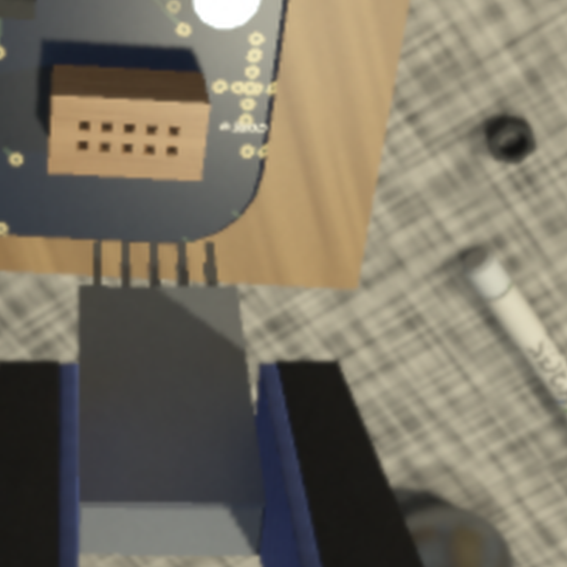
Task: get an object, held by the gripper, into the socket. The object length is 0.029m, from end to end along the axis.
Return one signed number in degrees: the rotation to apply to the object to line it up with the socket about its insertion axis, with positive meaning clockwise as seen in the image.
4
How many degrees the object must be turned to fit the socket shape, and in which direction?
4° clockwise
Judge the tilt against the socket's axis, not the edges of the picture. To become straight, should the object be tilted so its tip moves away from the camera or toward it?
It should be tilted so its tip moves away from the camera.
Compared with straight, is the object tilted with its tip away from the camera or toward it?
It's tilted with its tip toward the camera.
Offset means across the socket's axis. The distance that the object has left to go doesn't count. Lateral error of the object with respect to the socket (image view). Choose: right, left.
Right
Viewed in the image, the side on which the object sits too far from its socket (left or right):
Right
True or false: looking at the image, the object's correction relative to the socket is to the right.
False
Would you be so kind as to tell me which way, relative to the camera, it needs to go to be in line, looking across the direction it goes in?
Away from the camera
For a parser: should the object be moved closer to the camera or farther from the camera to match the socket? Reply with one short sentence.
It should be moved farther from the camera.
